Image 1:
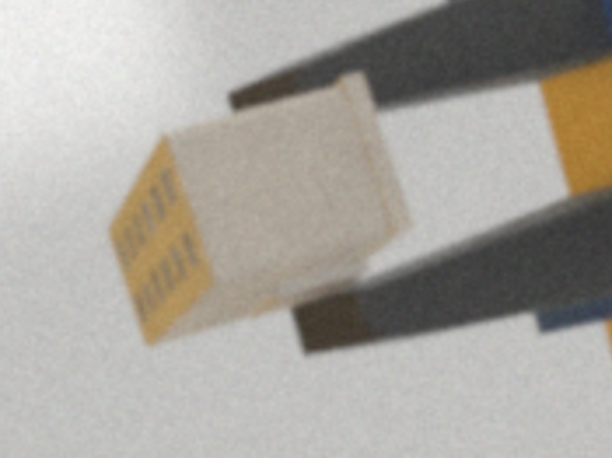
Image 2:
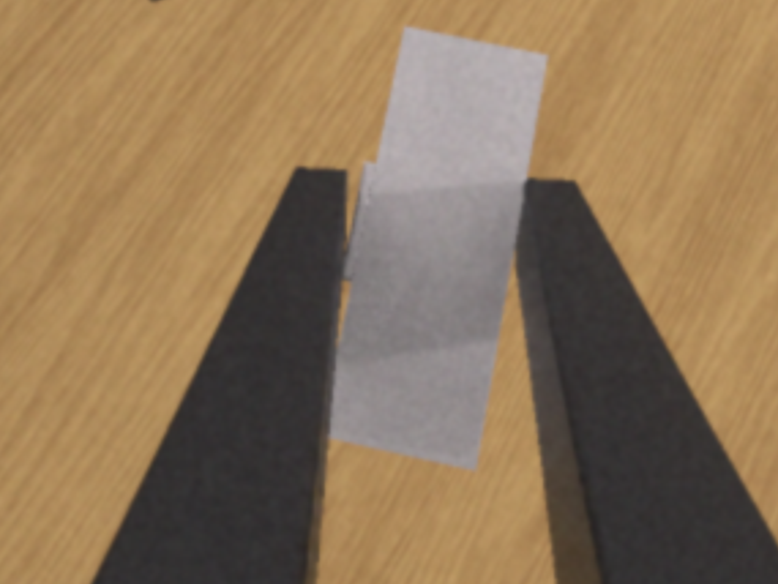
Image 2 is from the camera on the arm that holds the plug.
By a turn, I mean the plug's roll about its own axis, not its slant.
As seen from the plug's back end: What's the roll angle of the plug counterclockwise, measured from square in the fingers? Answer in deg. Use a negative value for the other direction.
-9
